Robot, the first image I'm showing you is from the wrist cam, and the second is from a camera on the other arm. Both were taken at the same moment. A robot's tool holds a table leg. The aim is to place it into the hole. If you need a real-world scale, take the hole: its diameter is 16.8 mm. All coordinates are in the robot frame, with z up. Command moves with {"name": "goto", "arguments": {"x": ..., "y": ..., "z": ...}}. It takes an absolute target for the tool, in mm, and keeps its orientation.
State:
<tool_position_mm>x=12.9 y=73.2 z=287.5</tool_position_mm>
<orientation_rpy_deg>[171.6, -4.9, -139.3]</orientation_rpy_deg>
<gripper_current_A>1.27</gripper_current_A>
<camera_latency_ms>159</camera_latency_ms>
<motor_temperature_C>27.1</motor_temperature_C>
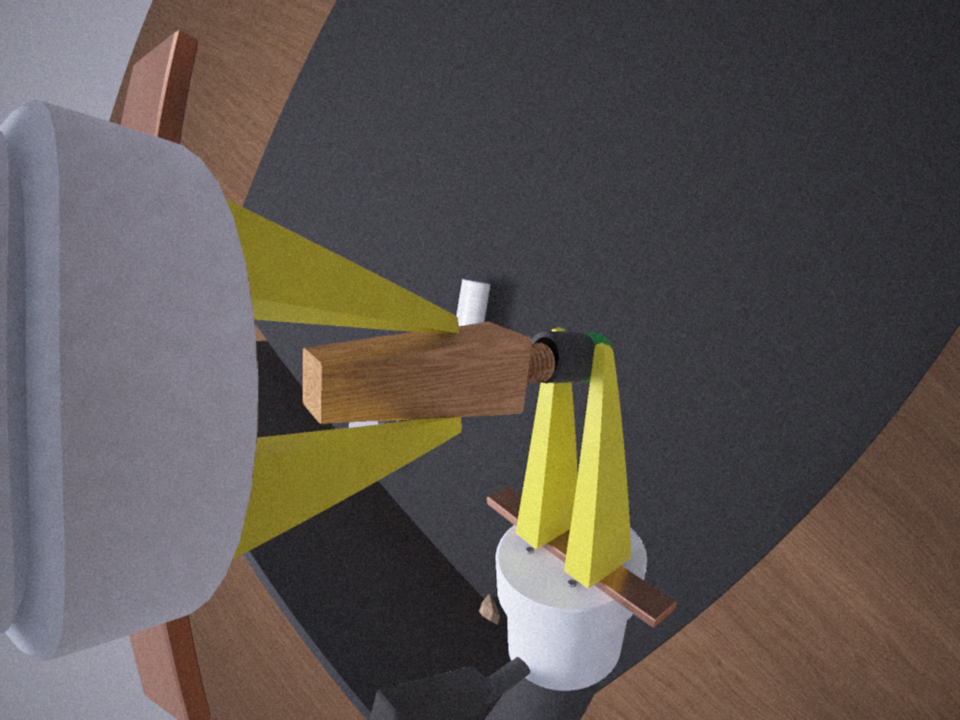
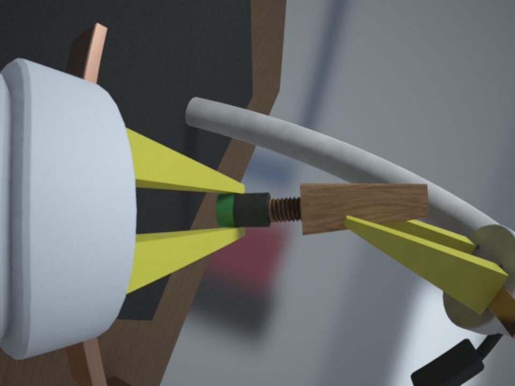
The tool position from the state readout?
x=12.9 y=73.2 z=287.5
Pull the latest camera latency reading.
159 ms
